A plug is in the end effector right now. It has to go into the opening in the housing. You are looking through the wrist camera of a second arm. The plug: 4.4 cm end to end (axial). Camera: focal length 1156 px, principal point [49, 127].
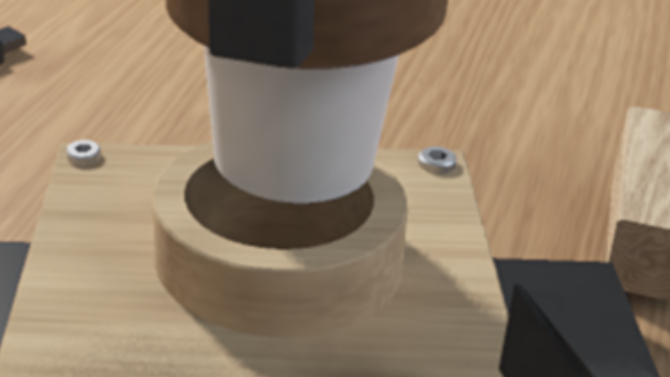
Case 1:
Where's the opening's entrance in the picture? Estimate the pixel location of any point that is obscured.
[277, 194]
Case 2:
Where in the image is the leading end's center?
[292, 156]
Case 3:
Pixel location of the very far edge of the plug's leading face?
[293, 116]
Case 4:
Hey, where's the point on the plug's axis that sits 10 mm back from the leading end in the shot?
[296, 105]
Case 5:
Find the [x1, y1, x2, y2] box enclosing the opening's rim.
[184, 145, 374, 249]
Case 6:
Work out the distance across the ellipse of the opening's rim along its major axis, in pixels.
190
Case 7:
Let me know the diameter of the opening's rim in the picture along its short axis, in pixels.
103
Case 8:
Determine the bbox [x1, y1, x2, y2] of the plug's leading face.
[214, 116, 373, 202]
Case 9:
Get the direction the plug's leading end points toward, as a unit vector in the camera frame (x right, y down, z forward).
[0.06, 0.85, 0.53]
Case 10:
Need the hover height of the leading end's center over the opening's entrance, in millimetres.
4
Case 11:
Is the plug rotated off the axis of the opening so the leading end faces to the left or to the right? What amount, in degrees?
1 degree left
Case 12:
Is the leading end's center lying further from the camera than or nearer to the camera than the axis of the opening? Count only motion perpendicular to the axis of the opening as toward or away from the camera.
Further
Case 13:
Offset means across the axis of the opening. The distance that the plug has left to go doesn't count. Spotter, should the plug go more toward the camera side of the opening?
Yes
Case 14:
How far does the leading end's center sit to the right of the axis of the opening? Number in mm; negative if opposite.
+2
